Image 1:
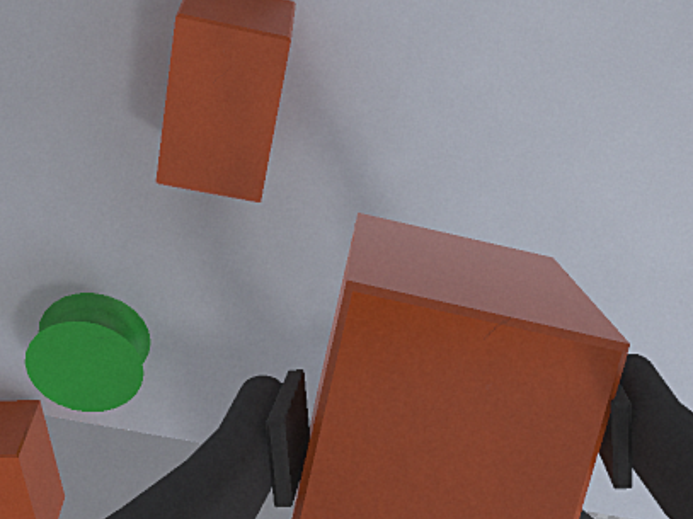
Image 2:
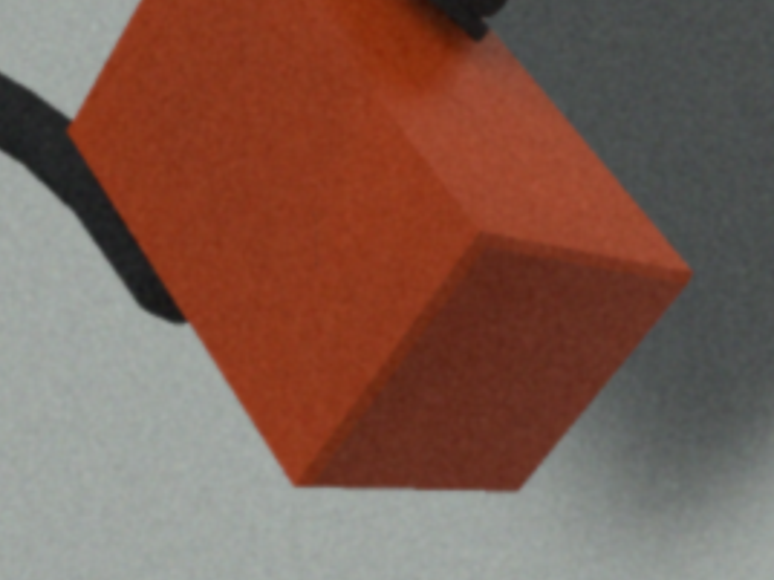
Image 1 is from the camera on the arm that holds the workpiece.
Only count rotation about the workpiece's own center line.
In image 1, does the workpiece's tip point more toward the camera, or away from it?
Away

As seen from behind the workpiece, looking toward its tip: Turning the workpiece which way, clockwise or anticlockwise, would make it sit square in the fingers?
Anticlockwise

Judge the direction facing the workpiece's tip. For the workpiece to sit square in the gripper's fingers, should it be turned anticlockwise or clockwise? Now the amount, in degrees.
Clockwise, 17 degrees

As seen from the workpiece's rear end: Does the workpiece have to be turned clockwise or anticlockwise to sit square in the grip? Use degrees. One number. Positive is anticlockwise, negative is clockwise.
17
